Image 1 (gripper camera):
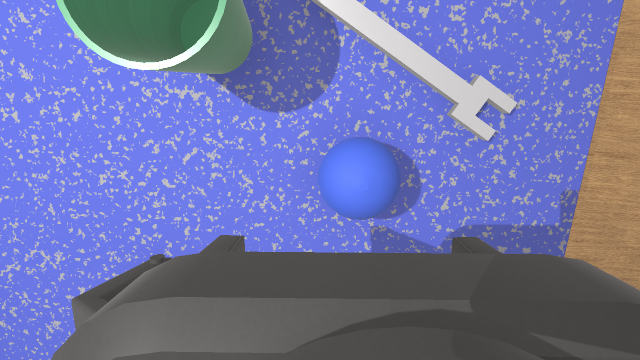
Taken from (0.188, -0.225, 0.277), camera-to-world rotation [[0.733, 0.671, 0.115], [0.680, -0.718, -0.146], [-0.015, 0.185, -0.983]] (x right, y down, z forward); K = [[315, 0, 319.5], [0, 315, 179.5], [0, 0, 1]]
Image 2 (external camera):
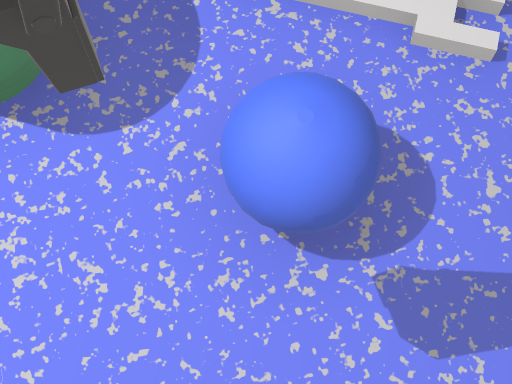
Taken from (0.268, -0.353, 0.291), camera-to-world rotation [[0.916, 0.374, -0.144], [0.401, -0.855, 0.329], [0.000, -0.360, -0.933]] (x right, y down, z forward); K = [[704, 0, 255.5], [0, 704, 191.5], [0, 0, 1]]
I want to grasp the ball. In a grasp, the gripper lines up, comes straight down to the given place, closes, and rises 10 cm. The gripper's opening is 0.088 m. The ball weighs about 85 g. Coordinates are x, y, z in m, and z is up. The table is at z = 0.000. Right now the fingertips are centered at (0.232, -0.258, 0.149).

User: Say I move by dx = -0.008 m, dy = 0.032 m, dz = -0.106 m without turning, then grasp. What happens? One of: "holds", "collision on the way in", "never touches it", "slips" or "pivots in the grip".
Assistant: slips

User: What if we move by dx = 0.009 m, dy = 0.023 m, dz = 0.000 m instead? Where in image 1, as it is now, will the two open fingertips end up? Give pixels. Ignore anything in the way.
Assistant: (297, 224) and (507, 226)

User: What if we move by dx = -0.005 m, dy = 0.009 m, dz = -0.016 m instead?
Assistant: (257, 214) and (444, 216)

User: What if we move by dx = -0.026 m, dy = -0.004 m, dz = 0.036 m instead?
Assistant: (145, 248) and (430, 251)

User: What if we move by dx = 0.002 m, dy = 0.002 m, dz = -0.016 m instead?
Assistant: (258, 234) and (442, 236)
